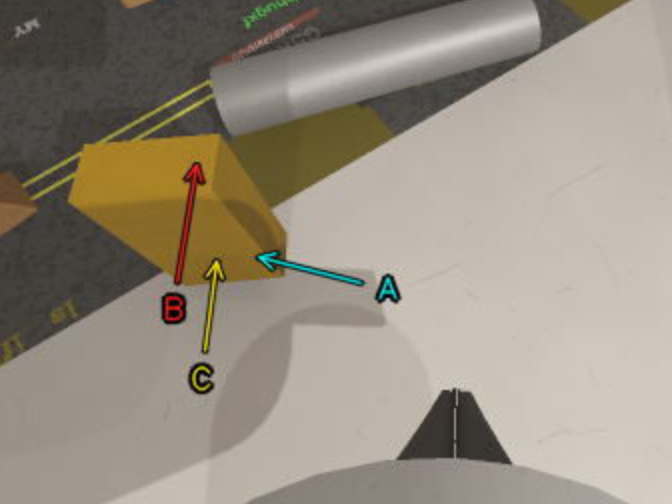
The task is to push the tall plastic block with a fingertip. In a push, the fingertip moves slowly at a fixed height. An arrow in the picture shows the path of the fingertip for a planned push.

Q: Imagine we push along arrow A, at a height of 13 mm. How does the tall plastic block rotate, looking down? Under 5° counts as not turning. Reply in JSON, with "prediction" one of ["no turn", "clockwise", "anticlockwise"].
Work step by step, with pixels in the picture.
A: The push goes from (361, 283) to (259, 257).
In the picture, it goes mostly left.
The center of mass is at (199, 221). Projected to the push's height, it's at (228, 249).
The push's line passes through the center of mass.
Pushing left, through the center of mass, slides it with almost no turn.
Answer: {"prediction": "no turn"}
